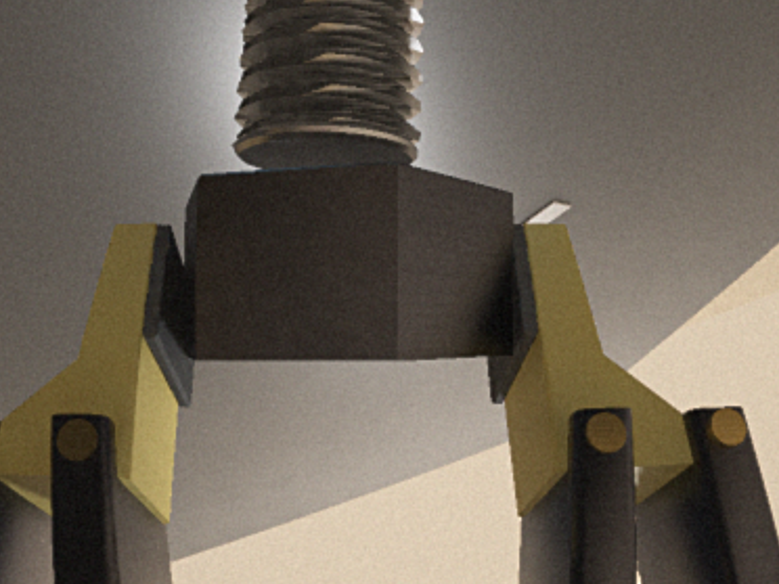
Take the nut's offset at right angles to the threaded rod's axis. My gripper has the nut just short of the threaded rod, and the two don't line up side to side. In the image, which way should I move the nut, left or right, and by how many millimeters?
Left, 2.0 mm

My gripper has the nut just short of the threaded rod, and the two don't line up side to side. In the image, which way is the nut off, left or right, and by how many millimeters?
Right, 2.0 mm

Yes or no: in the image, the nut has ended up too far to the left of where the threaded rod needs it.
No

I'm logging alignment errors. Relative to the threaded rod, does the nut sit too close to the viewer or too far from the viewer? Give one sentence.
It sits too far from the viewer.

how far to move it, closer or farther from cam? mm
closer, 3.5 mm
